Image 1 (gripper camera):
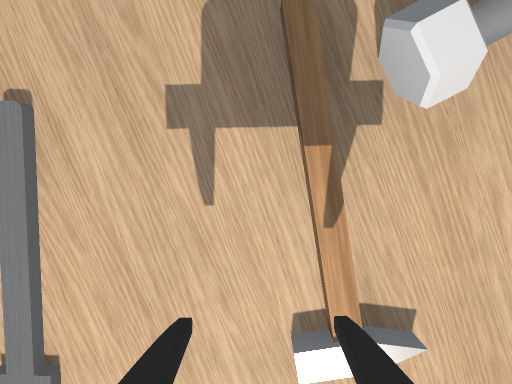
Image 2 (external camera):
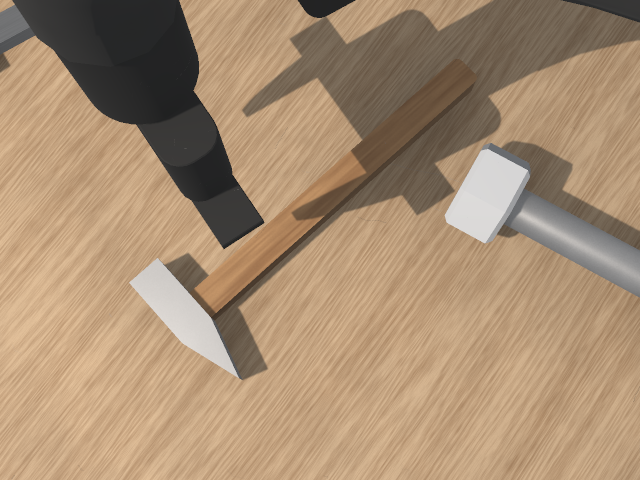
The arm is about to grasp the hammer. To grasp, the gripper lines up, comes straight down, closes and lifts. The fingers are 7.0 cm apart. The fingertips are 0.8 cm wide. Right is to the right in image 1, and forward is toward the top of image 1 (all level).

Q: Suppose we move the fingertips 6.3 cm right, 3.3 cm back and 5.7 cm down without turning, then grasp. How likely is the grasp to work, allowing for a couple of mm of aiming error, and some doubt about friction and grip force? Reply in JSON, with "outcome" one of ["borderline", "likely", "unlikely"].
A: {"outcome": "likely"}

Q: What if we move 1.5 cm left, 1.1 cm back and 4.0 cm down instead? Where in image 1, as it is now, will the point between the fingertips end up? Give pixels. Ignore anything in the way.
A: (238, 307)

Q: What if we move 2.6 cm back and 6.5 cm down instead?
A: (262, 312)

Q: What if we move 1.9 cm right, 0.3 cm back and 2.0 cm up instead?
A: (307, 353)

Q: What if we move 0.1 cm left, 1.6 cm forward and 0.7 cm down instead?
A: (260, 287)

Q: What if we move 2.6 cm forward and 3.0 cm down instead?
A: (262, 254)

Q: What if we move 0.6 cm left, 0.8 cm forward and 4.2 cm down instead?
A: (253, 276)

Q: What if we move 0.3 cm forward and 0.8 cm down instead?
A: (262, 310)
